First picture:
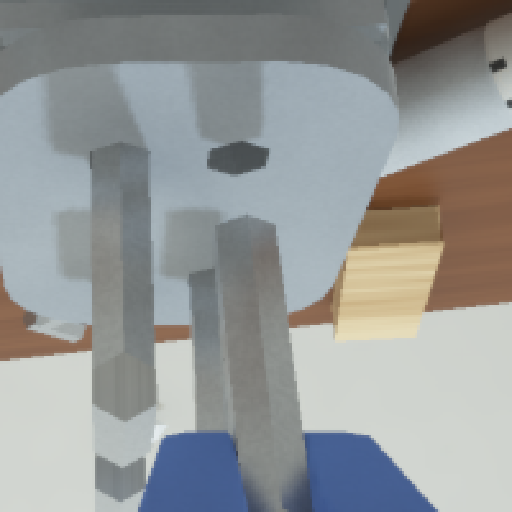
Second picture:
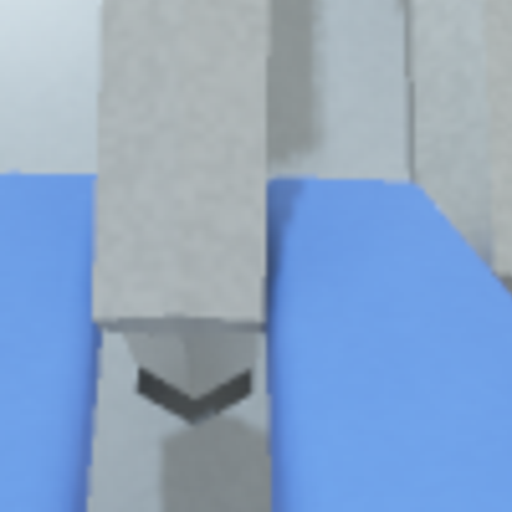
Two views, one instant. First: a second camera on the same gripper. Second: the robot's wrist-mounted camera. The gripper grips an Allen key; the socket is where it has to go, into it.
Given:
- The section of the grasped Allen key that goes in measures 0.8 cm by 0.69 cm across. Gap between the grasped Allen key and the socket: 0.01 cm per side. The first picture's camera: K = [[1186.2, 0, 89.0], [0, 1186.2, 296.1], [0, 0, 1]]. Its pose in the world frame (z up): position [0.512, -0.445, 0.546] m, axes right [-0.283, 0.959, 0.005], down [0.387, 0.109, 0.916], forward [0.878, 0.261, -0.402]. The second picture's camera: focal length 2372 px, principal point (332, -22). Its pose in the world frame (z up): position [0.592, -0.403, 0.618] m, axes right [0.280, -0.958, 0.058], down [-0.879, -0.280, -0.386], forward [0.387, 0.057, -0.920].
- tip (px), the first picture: (243, 231)
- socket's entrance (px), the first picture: (237, 158)
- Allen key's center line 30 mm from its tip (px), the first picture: (270, 471)
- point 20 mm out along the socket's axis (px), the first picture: (247, 312)
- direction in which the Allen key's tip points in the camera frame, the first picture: [-0.02, -0.85, 0.53]
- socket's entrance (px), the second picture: (195, 359)
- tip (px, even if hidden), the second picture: (196, 329)
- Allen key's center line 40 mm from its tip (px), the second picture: (181, 227)
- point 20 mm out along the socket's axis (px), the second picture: (197, 271)
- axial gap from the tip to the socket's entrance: 10.1 mm
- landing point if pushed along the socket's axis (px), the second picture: (196, 371)
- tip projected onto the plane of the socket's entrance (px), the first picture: (238, 155)
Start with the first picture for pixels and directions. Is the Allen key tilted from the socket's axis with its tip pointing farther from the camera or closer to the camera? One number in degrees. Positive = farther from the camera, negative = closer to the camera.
8
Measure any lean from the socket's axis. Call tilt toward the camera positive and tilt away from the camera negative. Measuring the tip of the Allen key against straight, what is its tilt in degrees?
-8°
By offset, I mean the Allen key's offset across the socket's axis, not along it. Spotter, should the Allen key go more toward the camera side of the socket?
No
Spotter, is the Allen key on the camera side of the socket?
Yes
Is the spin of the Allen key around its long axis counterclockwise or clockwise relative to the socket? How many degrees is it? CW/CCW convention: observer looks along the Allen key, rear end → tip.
clockwise, 1 degree
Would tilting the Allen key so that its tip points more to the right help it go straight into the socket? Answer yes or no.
yes
